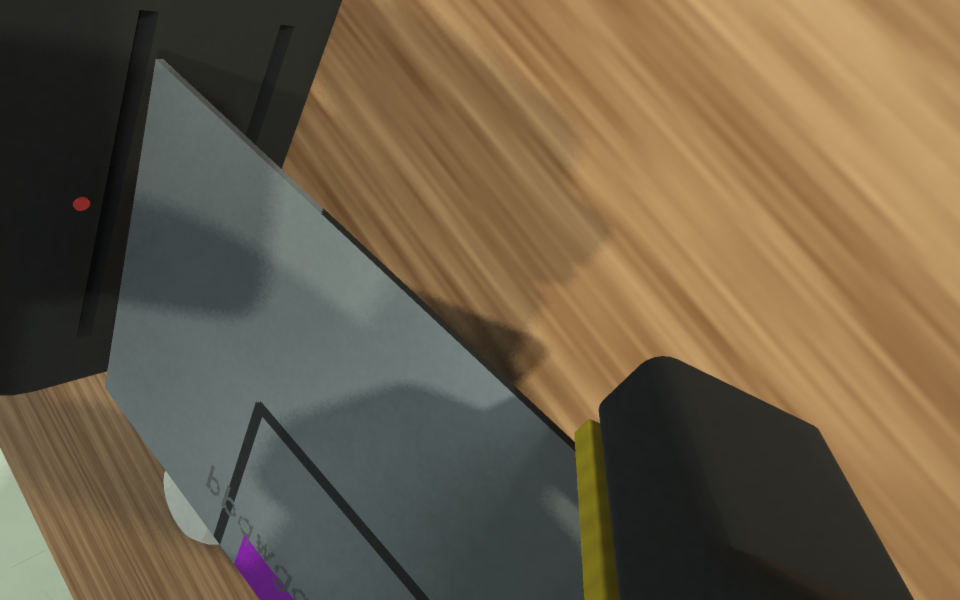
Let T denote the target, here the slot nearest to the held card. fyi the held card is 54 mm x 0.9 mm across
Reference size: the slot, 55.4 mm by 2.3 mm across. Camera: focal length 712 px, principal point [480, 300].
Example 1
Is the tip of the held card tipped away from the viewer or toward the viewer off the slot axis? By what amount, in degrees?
away, 4°
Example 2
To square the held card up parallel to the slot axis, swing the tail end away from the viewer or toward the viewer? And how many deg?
away, 4°
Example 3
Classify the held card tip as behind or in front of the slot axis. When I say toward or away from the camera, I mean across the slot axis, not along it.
behind
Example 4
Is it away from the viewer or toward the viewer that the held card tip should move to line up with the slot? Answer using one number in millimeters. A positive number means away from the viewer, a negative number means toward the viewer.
-2
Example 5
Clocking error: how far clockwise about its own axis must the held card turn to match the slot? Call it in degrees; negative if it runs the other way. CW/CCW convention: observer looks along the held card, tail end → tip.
0
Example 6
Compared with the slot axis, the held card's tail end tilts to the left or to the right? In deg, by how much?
right, 3°
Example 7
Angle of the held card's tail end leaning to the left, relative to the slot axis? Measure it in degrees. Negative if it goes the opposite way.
-3
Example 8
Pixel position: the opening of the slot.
[111, 200]
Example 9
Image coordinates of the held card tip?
[129, 245]
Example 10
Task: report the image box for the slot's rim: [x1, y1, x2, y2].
[76, 10, 158, 338]
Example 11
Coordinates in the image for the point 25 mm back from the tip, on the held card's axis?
[230, 365]
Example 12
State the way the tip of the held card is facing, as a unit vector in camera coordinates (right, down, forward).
[-0.69, -0.61, 0.39]
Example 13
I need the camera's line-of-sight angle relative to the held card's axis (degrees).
46°
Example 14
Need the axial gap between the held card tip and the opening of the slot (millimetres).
6 mm
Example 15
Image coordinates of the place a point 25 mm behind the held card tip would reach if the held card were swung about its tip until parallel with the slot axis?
[225, 378]
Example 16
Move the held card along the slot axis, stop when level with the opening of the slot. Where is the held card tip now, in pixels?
[107, 216]
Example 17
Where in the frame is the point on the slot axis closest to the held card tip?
[133, 229]
